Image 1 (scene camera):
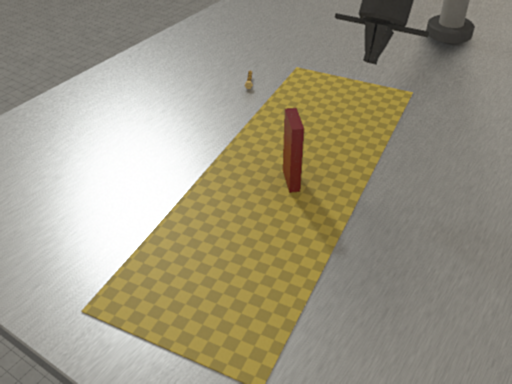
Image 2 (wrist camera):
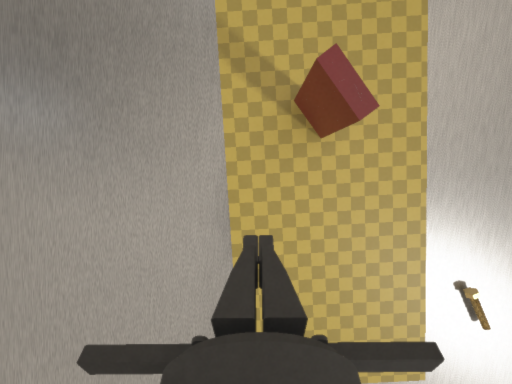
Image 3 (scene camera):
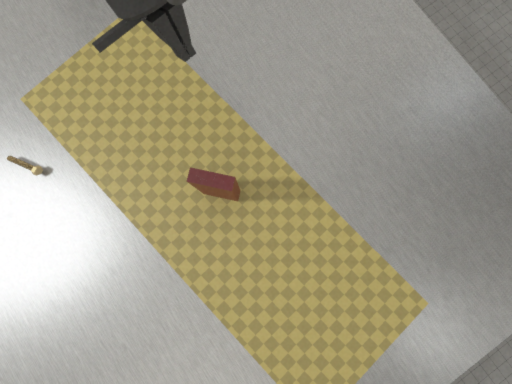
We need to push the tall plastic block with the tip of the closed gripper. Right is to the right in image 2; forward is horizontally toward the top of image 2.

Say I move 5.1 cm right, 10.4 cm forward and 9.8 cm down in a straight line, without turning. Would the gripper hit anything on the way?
Yes
